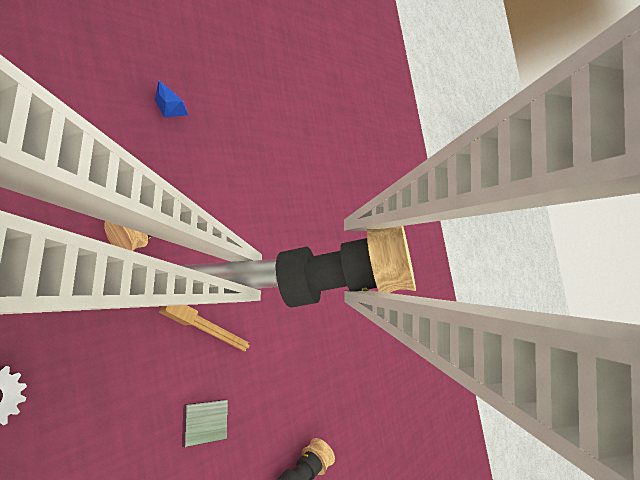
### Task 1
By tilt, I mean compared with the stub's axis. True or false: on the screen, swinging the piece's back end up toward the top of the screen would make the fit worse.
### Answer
True
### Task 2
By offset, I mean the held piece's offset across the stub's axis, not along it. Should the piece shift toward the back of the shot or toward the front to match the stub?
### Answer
Toward the back
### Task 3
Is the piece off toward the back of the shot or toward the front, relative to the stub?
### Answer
Toward the front
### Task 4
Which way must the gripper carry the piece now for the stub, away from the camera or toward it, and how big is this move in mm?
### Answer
Away from the camera, 6.9 mm.
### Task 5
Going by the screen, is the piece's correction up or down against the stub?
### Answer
The correction is up on the screen.
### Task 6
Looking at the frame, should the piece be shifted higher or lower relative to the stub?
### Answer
Higher
